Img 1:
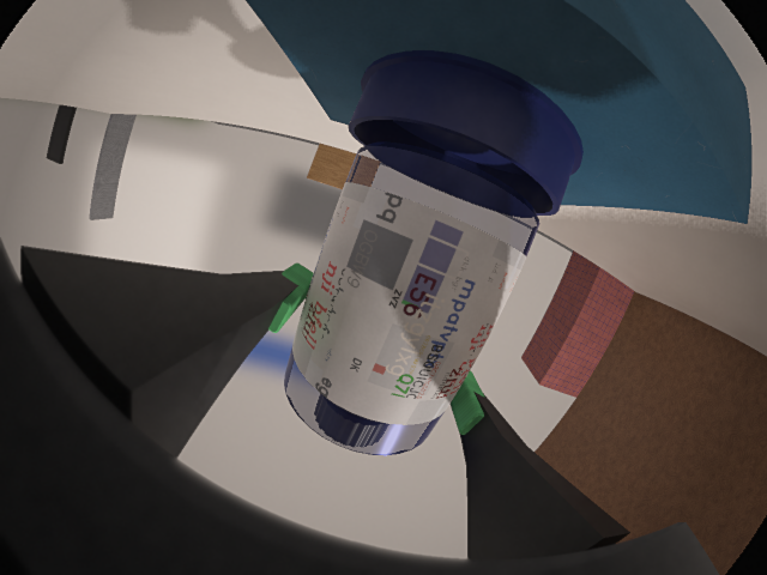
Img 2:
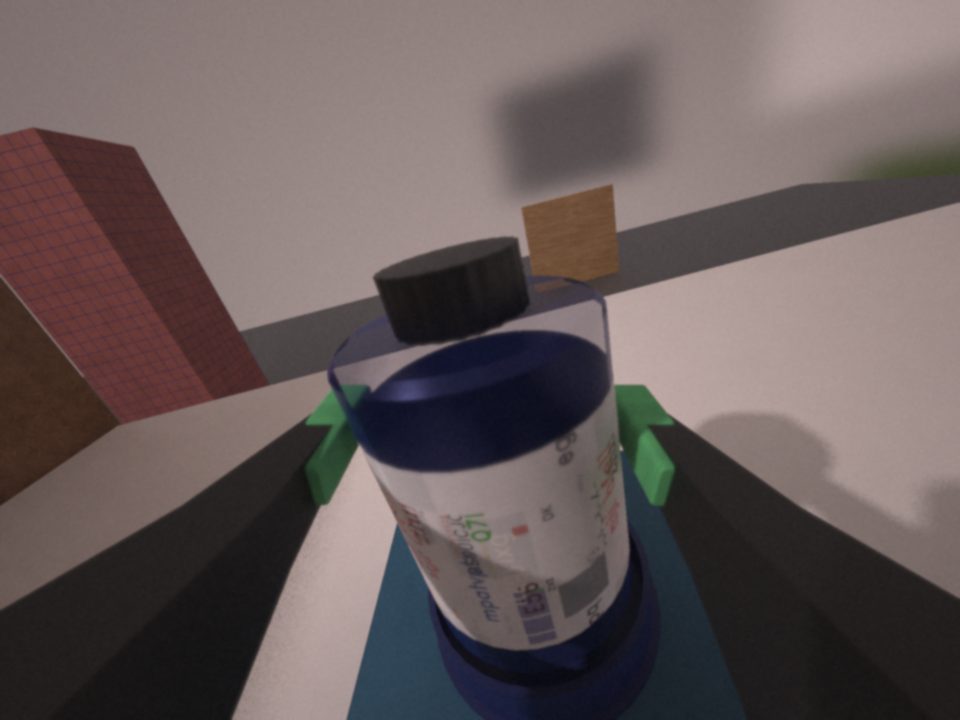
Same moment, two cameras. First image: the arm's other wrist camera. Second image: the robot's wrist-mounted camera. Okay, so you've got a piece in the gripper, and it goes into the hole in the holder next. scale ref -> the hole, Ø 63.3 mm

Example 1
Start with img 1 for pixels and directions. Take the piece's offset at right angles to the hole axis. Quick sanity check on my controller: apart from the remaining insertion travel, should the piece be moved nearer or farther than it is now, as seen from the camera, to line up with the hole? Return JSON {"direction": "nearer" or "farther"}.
{"direction": "farther"}

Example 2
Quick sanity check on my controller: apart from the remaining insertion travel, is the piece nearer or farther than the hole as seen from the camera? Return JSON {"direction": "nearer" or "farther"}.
{"direction": "nearer"}

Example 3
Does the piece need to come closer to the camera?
No.

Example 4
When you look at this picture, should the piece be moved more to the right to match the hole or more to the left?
left
